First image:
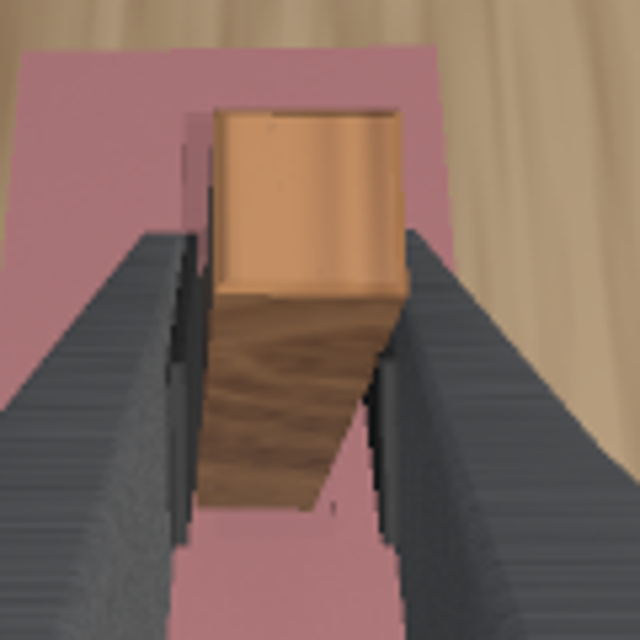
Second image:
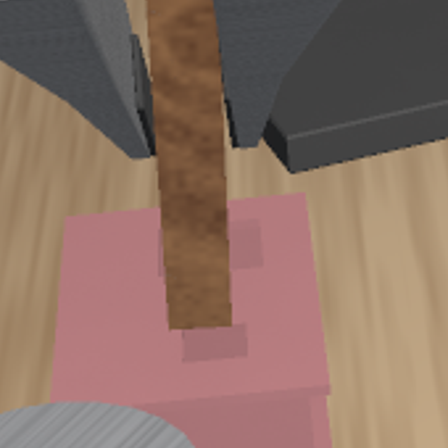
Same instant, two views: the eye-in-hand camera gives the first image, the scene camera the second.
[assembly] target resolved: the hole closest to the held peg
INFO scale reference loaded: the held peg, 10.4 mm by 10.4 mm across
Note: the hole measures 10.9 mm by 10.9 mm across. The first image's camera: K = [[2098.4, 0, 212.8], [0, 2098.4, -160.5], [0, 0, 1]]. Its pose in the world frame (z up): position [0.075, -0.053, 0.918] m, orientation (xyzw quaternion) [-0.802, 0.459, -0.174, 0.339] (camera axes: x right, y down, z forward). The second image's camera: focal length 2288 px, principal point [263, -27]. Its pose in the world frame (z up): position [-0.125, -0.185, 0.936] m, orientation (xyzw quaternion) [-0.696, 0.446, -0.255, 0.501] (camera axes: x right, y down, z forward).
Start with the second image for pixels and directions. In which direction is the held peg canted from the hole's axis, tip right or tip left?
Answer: Left

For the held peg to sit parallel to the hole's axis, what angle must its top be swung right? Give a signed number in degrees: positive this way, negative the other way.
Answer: -2

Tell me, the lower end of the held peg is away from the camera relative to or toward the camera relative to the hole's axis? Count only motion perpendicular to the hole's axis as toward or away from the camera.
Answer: Toward

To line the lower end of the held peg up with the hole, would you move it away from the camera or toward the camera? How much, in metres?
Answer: Away, 0.0008 m

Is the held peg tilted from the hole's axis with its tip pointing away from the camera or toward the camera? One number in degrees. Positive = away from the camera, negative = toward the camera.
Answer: 19
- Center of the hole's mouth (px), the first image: [274, 482]
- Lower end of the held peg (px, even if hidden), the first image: [253, 450]
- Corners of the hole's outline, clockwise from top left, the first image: [216, 429], [332, 428], [335, 537], [215, 538]
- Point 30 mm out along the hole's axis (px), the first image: [270, 303]
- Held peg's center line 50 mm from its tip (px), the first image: [281, 323]
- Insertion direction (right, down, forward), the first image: [0.03, 0.70, 0.71]
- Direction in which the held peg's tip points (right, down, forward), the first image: [-0.02, 0.43, 0.90]
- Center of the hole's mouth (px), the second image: [214, 342]
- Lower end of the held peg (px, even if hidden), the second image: [199, 306]
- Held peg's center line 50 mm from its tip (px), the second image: [187, 87]
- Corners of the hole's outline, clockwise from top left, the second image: [182, 329], [246, 322], [248, 356], [182, 363]
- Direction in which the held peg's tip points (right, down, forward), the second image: [0.02, 0.76, 0.65]
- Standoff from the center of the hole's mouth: 0.0077 m
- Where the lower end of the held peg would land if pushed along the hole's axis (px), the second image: [203, 346]
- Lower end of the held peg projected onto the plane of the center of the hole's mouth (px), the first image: [254, 492]

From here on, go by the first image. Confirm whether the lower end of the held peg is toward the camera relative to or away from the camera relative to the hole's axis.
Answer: Toward

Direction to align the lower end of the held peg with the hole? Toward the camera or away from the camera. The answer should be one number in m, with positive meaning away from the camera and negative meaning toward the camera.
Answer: 0.0009
